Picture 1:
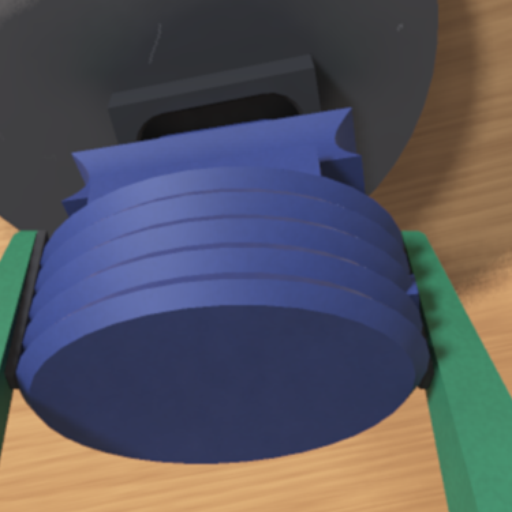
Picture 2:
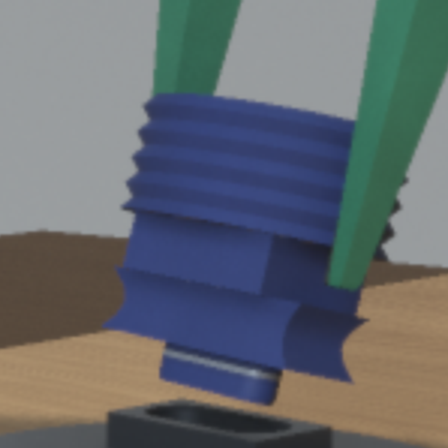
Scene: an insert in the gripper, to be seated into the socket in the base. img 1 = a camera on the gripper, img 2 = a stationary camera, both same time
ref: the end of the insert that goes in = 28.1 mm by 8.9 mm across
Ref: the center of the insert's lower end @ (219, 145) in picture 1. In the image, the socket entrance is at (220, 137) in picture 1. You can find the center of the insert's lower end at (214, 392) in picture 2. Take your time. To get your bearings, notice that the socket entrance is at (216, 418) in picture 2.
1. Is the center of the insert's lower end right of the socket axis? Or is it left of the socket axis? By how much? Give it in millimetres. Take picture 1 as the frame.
0 mm
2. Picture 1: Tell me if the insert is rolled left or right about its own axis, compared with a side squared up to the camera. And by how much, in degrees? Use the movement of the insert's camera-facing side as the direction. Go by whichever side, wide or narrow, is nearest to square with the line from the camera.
left, 12 degrees
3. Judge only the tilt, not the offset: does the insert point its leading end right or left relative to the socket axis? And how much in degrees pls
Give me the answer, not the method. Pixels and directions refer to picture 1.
0 degrees
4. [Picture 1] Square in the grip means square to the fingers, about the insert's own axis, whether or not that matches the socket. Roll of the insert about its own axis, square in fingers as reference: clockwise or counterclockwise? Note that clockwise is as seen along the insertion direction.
counterclockwise
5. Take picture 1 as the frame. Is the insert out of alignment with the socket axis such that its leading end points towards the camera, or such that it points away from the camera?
towards
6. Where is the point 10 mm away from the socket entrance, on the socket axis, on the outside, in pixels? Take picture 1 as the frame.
(220, 160)
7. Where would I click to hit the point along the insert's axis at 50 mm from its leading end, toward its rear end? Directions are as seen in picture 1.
(219, 373)
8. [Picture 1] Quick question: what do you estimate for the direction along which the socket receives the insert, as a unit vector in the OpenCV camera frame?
[0.00, -0.51, 0.86]
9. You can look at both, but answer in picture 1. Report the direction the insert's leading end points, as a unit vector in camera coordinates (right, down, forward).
[0.00, -0.71, 0.70]
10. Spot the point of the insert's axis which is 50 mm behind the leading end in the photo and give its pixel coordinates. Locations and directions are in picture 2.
(273, 135)
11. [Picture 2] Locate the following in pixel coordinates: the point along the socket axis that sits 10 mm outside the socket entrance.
(217, 367)
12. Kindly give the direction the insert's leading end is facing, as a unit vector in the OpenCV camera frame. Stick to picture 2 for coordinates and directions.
[-0.21, 0.97, 0.09]
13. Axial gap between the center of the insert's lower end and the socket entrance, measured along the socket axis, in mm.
5 mm
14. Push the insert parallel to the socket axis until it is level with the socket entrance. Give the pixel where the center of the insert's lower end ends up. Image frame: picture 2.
(214, 419)
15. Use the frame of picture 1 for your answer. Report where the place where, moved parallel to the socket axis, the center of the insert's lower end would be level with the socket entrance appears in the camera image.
(219, 133)
